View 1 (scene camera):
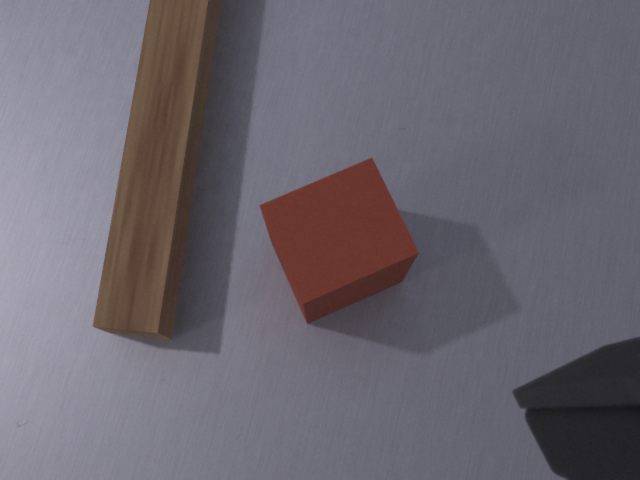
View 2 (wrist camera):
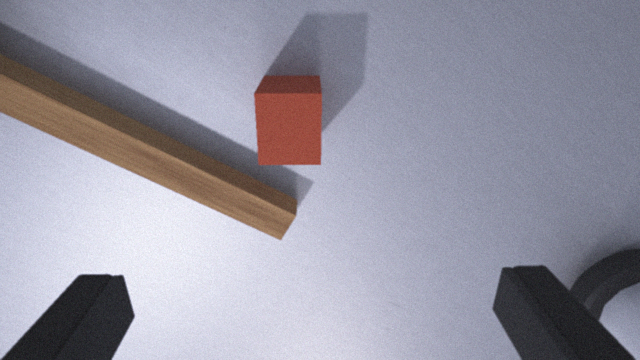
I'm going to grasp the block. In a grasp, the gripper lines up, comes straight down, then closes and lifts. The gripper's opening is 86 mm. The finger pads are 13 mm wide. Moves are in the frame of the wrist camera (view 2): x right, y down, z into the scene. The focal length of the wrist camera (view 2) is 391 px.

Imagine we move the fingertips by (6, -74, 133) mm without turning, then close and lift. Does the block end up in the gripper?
Yes.

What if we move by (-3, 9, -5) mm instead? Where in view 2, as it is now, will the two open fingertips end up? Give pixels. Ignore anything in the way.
(106, 341) and (492, 332)

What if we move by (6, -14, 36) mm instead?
(203, 220) and (465, 216)

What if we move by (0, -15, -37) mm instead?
(2, 266) and (611, 254)

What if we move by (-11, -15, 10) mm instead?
(107, 224) and (436, 218)

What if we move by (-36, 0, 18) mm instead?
(33, 276) and (341, 270)

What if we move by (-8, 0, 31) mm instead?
(151, 266) and (425, 260)

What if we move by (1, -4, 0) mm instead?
(135, 278) and (501, 271)
